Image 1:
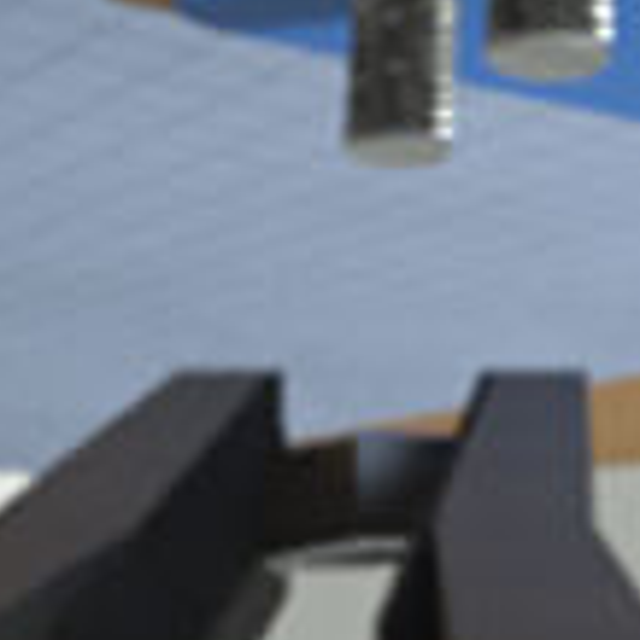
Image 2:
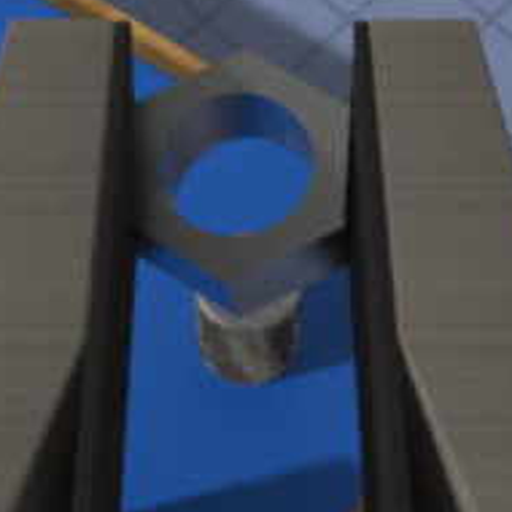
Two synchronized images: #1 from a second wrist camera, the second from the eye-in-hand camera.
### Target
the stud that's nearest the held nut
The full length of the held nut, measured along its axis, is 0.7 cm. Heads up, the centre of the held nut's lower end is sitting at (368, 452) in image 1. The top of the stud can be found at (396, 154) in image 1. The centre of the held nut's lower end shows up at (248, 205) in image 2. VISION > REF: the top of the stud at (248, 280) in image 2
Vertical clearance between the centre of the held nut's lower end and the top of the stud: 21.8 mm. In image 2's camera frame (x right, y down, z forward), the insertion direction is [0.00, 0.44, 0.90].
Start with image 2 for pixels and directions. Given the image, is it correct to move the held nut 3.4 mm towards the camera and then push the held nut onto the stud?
No. That move goes the wrong way. Tilt the held nut's back end 6° right, pivoting on its leading end. Move the held nut 3.4 mm away from the camera. Then guide it straight on.
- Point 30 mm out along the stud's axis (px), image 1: (369, 584)
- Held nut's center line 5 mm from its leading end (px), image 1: (371, 528)
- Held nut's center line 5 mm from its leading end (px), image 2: (239, 174)
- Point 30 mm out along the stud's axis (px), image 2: (249, 96)
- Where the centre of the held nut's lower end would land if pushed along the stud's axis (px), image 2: (248, 324)
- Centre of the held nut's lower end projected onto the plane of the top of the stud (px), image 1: (388, 139)
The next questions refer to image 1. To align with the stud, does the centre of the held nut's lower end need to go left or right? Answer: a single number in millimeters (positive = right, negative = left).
0.6
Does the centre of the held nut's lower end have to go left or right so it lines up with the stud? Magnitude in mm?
Right, 0.6 mm
